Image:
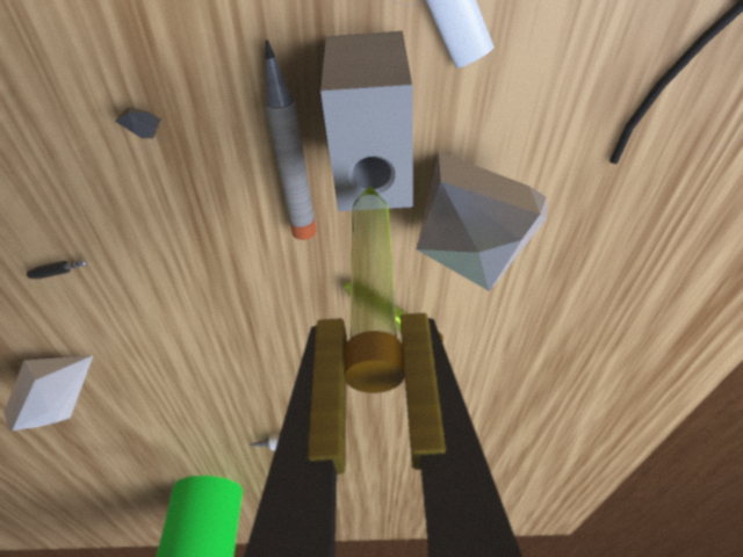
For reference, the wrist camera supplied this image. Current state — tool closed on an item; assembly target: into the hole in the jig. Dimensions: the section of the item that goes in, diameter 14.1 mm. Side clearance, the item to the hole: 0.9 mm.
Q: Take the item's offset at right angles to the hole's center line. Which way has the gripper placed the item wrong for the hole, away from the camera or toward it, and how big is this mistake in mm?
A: Away from the camera, 4.6 mm.

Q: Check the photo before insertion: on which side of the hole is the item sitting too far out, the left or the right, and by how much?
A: The left, 1.2 mm

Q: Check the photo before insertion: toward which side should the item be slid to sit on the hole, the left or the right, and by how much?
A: The right, 1.2 mm
